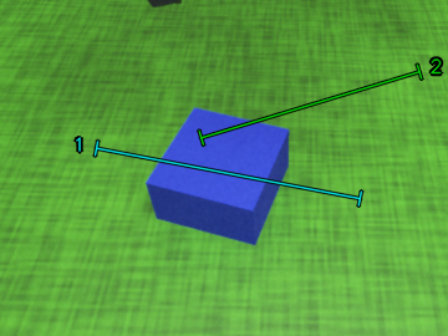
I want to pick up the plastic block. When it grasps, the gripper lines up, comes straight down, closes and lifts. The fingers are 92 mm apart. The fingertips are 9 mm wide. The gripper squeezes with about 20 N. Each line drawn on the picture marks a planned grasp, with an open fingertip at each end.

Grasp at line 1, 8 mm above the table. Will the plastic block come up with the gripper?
Yes
